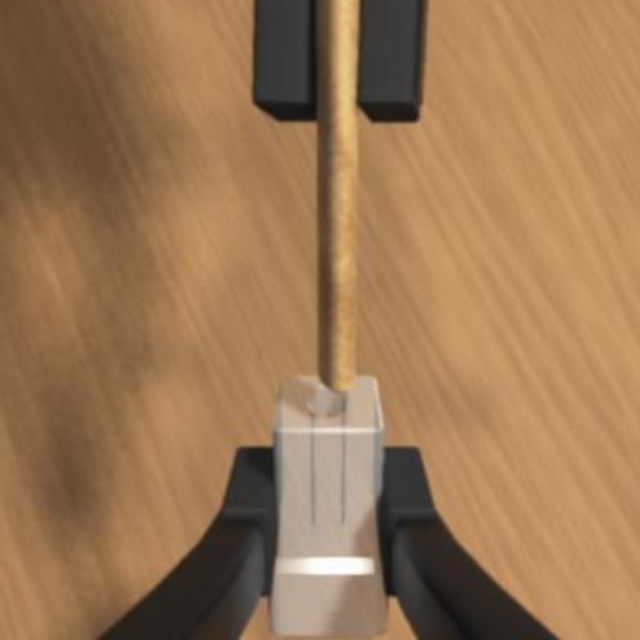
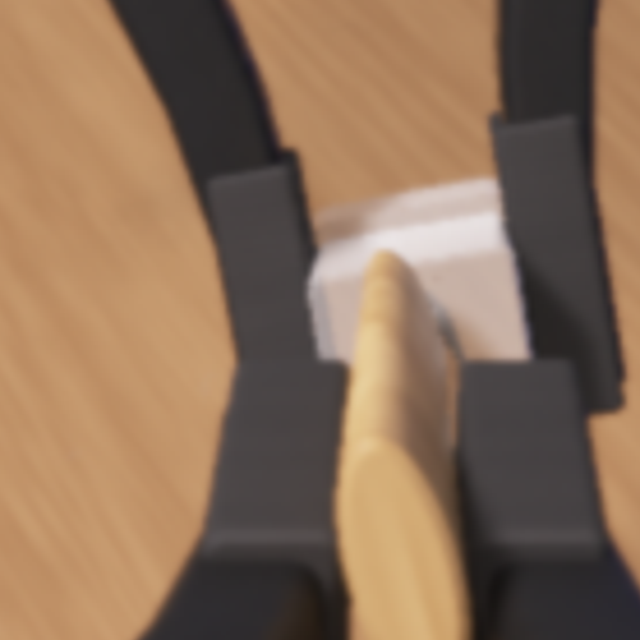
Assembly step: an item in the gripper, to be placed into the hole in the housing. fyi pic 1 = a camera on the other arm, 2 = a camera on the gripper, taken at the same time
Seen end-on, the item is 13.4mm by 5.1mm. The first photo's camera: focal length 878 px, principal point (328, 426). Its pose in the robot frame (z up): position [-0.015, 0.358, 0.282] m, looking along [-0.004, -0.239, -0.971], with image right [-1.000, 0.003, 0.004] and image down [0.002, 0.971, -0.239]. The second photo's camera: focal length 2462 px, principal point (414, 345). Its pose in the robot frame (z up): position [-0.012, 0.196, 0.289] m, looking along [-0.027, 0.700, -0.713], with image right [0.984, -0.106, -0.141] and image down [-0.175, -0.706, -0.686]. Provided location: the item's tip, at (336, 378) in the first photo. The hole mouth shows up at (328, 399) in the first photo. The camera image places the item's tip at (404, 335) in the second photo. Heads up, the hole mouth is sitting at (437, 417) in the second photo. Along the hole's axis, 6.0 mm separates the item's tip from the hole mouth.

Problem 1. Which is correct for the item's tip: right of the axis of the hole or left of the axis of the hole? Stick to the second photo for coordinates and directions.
Left

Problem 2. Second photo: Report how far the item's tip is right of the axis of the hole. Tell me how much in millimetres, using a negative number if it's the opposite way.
-2.4

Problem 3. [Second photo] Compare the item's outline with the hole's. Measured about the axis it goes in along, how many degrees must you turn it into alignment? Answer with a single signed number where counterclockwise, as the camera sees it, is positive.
-5 degrees

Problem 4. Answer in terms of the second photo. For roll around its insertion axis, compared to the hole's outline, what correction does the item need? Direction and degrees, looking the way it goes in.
Clockwise 5°

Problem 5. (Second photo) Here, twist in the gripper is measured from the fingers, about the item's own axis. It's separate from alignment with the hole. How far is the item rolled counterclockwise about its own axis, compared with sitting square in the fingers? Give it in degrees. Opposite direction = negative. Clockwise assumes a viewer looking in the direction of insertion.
15

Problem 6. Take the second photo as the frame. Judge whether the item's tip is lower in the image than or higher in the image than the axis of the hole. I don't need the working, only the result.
Higher

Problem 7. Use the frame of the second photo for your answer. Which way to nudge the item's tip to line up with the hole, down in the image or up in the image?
Down

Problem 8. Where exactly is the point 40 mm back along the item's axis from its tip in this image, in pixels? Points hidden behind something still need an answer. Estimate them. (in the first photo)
(337, 75)

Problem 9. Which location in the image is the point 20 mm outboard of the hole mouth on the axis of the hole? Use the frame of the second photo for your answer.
(440, 477)

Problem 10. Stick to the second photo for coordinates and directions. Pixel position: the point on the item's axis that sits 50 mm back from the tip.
(404, 495)

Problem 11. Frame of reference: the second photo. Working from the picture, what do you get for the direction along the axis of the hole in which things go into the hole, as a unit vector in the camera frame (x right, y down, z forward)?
[0.00, -0.17, 0.99]

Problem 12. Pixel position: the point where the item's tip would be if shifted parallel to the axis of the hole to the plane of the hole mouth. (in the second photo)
(404, 322)

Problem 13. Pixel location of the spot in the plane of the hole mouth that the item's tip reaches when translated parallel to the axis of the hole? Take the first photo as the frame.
(336, 418)

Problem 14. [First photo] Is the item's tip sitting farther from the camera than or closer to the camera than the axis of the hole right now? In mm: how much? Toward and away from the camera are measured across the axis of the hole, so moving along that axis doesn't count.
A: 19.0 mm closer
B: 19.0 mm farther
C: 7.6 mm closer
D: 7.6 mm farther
C

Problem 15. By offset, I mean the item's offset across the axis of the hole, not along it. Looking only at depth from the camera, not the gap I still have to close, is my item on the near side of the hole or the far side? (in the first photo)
It's on the near side.

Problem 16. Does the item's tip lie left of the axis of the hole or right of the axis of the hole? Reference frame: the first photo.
Right

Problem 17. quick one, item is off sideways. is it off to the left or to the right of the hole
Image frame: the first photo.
to the right
